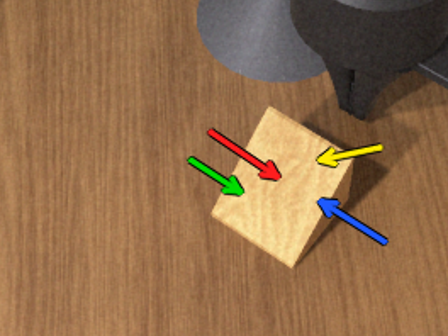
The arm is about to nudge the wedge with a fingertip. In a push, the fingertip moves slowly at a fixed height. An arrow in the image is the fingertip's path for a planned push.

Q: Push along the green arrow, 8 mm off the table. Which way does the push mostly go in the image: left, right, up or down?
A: right

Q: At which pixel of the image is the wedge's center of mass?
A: (289, 183)

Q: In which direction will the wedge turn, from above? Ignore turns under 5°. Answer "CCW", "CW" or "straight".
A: CCW
